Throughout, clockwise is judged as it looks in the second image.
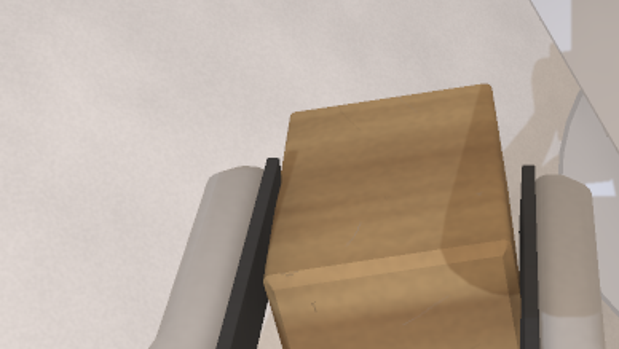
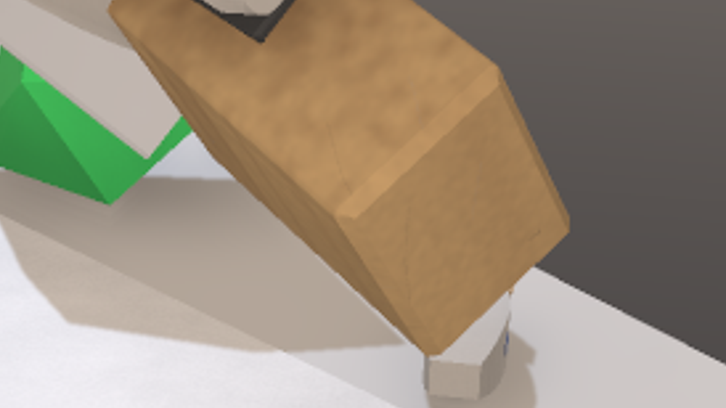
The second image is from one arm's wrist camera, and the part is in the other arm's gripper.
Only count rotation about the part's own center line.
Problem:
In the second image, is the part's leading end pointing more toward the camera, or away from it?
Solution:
toward
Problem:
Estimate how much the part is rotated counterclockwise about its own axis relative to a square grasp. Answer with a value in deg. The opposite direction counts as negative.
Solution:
-9
